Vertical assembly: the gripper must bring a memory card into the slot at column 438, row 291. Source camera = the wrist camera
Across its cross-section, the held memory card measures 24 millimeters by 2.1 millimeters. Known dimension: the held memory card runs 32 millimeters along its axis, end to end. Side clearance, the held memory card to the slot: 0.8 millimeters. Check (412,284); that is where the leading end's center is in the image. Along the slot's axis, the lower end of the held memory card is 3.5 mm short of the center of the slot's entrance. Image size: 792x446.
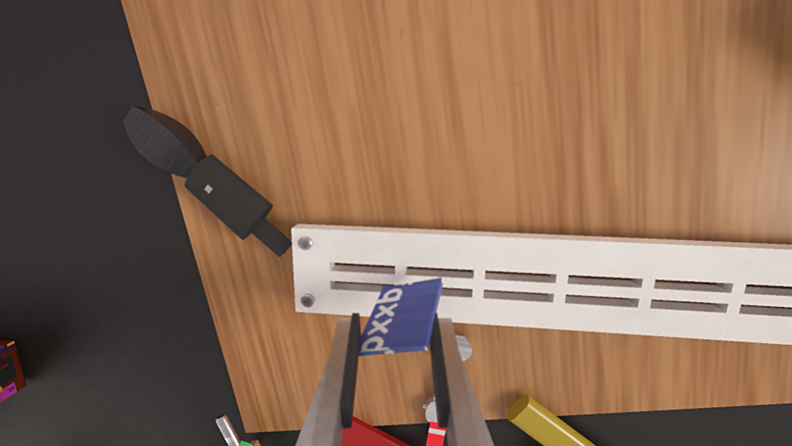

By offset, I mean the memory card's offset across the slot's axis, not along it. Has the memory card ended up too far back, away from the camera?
No

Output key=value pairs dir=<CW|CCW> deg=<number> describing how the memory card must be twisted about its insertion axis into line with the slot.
dir=CW deg=20.9

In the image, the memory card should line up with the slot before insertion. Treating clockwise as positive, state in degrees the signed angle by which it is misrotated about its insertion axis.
-20.9°

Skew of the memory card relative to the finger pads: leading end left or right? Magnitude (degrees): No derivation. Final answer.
Right, 15.1 degrees

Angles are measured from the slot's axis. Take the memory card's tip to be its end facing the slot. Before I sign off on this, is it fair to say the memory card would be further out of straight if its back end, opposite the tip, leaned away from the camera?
Yes

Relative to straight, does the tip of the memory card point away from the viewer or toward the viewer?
toward

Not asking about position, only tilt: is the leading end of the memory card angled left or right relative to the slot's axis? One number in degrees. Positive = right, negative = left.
8.4

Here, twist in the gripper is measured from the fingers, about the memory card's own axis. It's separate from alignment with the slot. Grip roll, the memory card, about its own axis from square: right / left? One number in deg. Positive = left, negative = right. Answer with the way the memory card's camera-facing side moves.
23.2
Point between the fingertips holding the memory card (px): (394,322)
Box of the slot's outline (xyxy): [404, 285, 472, 297]
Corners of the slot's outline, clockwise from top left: (405,285), (472,288), (472,297), (404,293)
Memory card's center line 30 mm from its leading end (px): (390,346)
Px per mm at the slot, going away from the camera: 2.5
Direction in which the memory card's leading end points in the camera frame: [0.26, -0.50, 0.82]
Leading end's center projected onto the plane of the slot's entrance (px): (413,280)
